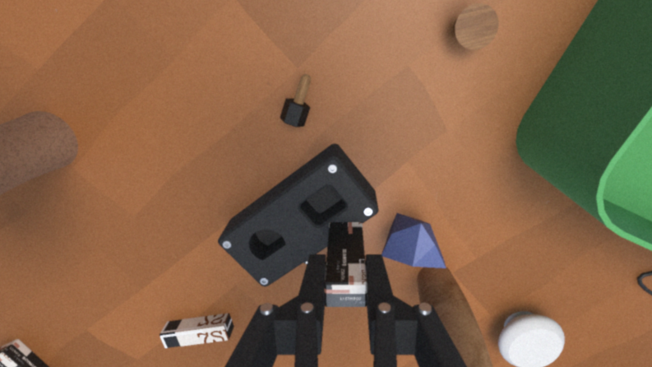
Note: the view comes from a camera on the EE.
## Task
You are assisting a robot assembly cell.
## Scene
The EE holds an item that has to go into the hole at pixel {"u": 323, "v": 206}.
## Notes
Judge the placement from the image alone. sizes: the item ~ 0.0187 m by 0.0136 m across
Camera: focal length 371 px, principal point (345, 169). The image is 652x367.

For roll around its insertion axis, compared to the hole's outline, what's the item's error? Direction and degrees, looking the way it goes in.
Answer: Clockwise 37°

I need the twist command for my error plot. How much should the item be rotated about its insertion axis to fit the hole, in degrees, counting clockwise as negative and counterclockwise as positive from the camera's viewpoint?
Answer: 37°

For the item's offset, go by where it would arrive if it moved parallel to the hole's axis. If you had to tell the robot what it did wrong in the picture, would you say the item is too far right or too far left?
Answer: I'd say it's too far right.

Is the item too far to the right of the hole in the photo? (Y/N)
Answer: Y

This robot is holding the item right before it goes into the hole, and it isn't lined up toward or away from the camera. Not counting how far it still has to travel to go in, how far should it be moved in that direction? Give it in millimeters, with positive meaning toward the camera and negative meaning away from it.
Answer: +13.3 mm

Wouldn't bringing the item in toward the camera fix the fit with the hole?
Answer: Yes

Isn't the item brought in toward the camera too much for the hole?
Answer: No
